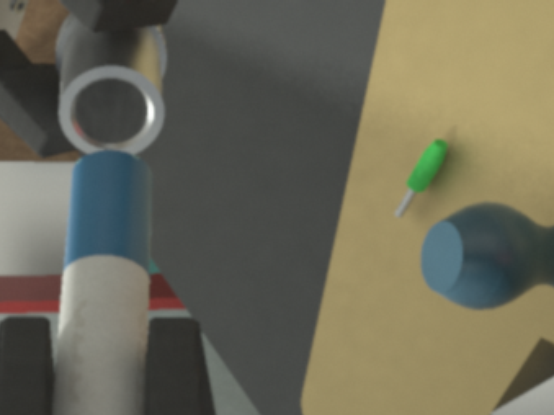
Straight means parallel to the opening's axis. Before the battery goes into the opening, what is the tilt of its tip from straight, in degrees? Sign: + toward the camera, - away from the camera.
+14°
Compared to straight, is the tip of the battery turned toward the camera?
Yes
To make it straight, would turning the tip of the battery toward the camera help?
No
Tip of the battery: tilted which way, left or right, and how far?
3° to the right
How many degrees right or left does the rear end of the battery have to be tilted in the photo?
3° right.
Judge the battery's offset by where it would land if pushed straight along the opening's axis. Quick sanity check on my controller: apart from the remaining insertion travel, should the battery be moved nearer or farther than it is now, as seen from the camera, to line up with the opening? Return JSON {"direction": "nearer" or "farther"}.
{"direction": "farther"}
